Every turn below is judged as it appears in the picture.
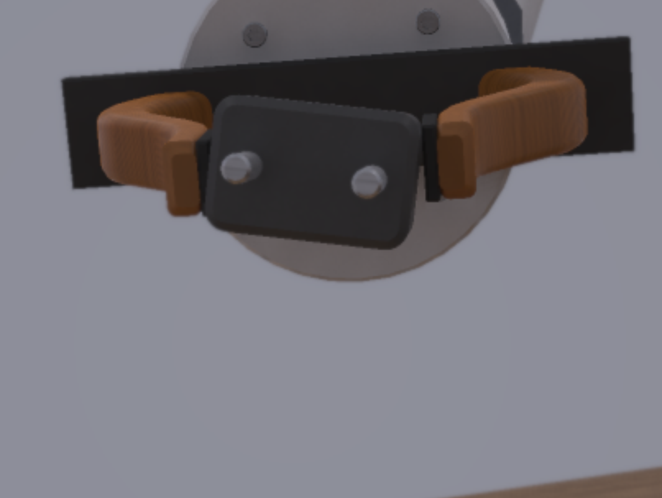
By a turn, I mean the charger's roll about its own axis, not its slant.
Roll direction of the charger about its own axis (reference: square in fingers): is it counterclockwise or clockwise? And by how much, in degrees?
10 degrees clockwise
